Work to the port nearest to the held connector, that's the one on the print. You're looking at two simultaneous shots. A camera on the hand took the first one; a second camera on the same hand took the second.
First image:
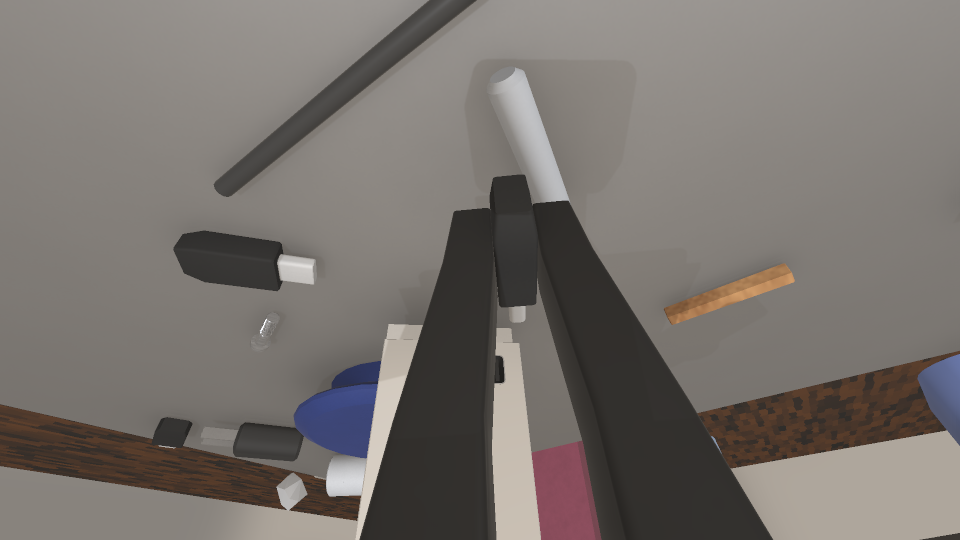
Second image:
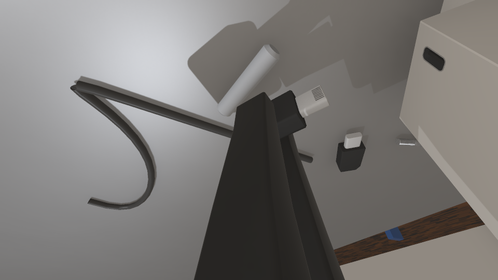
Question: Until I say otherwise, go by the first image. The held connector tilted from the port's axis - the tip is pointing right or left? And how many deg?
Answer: Right, 11°

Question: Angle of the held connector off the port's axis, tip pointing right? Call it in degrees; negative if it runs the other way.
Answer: 11

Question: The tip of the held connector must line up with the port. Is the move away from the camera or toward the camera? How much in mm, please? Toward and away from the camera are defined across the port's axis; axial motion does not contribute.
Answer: 0.0 mm
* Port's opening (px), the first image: (497, 369)
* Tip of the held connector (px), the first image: (516, 307)
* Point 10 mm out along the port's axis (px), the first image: (501, 355)
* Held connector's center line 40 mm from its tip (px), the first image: (511, 194)
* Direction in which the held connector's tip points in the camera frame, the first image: [0.09, 0.66, 0.75]
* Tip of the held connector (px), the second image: (325, 94)
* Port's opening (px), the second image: (433, 58)
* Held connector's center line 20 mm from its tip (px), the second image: (280, 116)
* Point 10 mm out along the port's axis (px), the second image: (401, 69)
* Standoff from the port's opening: 37.4 mm
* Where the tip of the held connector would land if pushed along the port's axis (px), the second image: (433, 58)
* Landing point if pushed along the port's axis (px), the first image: (497, 369)

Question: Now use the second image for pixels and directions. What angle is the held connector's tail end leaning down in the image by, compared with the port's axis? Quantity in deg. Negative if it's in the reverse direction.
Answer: 9

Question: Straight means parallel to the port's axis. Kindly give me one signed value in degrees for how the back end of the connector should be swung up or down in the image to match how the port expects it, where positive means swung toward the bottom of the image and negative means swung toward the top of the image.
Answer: -9°

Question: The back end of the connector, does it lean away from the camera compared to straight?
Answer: Yes

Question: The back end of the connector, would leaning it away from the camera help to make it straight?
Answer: No
